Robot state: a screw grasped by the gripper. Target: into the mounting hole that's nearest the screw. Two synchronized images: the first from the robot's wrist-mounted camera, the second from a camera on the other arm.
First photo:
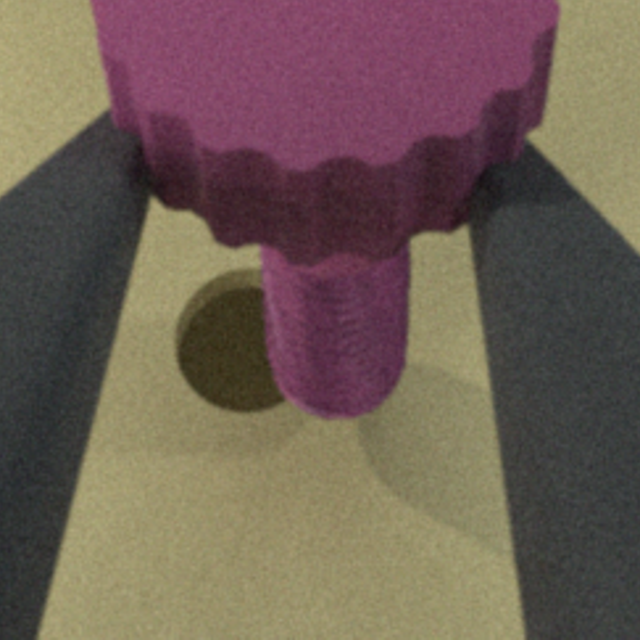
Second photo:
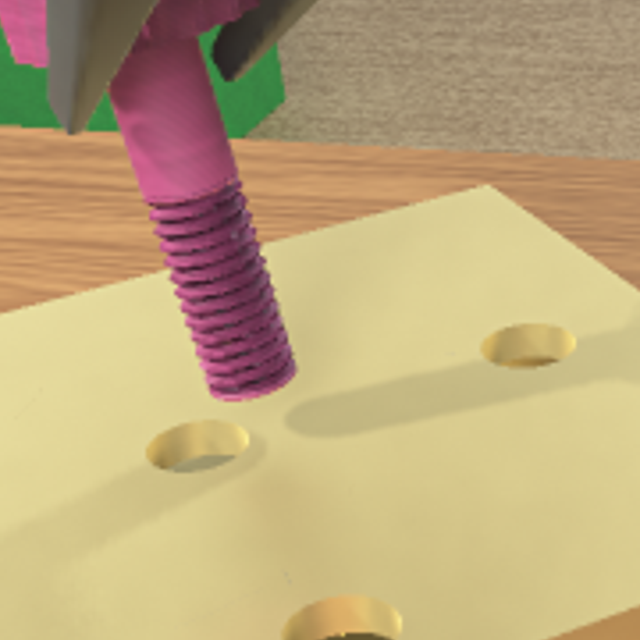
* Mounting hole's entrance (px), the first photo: [248, 338]
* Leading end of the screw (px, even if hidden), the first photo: [338, 355]
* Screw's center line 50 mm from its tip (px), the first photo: [331, 115]
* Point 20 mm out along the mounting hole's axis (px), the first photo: [244, 281]
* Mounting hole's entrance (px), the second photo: [197, 445]
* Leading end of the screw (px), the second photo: [253, 381]
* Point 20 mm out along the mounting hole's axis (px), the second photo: [172, 337]
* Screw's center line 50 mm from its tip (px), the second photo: [156, 77]
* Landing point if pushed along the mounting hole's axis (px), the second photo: [263, 429]
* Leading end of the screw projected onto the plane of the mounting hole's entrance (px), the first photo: [336, 378]
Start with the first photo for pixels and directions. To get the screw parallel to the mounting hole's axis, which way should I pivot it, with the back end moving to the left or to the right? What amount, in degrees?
Right, 2°
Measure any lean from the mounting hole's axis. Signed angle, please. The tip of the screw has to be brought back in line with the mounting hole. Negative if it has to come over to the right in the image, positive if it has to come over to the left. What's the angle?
2°
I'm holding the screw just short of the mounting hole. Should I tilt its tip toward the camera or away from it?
Away from the camera.
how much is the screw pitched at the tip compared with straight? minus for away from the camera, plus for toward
+8°
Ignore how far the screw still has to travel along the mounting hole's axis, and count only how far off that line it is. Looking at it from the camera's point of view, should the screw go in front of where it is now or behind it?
behind
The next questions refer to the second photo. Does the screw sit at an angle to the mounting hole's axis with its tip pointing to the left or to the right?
Right
